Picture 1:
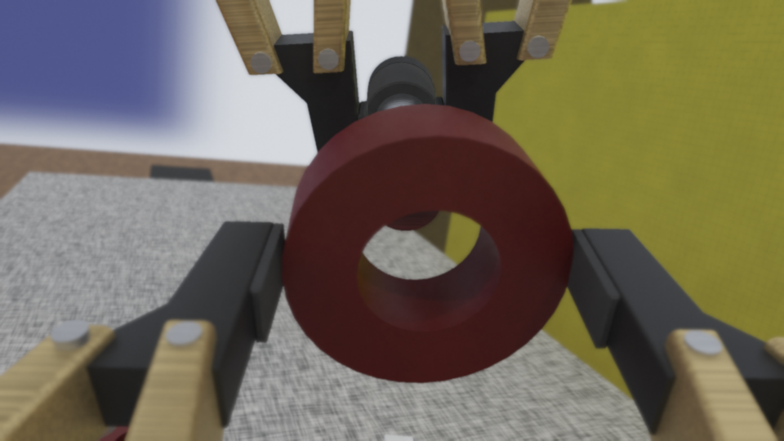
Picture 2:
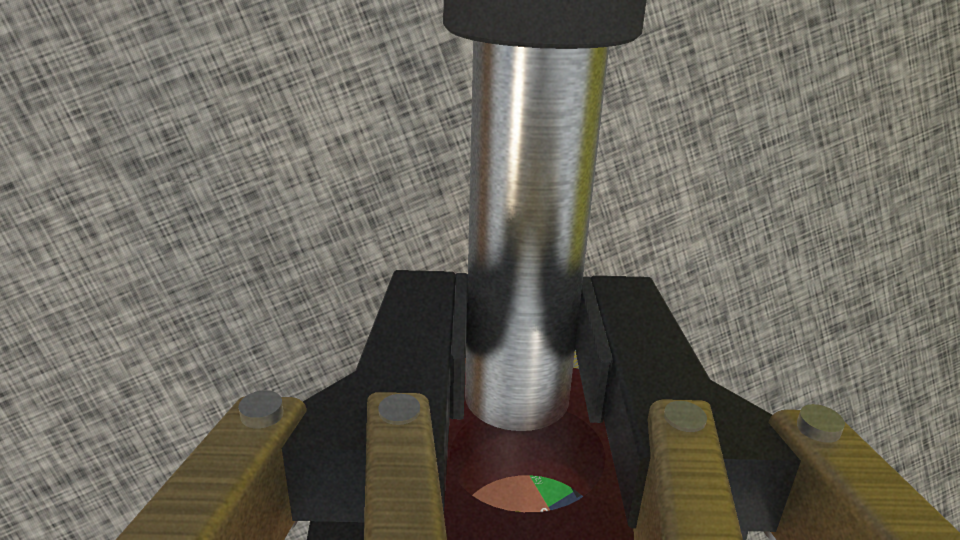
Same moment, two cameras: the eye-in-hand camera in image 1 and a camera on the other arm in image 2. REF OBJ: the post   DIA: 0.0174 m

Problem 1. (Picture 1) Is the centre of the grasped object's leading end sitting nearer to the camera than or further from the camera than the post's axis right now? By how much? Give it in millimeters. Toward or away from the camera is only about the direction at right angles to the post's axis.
0.4 mm further
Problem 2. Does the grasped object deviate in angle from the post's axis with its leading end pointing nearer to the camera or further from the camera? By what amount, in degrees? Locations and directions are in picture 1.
1 deg further
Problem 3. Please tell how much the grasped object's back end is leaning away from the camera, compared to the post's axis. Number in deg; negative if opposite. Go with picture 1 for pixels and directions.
-1
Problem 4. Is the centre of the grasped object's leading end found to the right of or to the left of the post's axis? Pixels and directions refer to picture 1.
right
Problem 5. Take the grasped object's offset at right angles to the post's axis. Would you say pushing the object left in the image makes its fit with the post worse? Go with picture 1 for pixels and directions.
No
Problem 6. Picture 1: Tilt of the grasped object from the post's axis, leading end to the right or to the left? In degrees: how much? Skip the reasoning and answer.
4 deg left
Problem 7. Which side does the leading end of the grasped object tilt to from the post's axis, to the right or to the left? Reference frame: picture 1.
left
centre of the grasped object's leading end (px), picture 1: (418, 227)
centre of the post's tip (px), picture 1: (405, 199)
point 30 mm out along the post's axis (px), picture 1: (409, 270)
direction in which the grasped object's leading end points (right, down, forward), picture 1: [-0.07, -0.47, 0.88]
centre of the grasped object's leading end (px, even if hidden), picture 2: (526, 452)
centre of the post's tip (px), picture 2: (516, 395)
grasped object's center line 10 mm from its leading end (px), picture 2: (527, 494)
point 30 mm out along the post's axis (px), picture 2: (508, 522)
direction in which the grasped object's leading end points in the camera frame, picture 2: [-0.04, -0.89, -0.46]
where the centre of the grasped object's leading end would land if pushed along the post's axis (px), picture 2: (531, 394)
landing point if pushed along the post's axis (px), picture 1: (416, 200)
